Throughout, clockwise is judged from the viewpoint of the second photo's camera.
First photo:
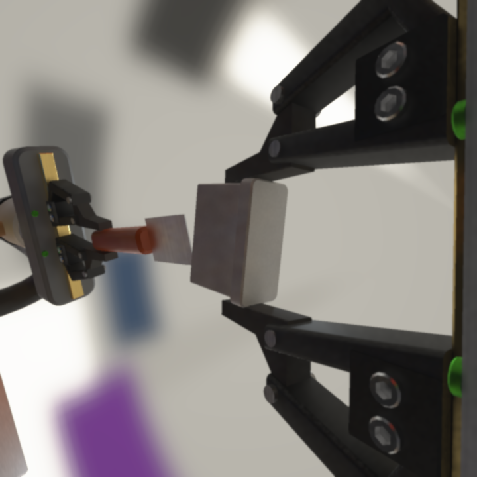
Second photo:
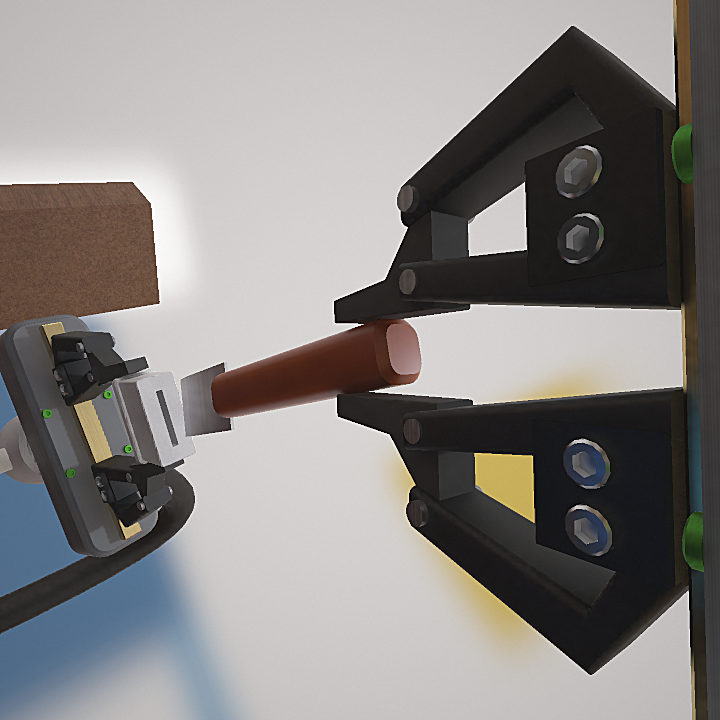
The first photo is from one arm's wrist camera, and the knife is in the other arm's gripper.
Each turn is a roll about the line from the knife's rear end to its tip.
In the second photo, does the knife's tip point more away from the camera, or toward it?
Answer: Away
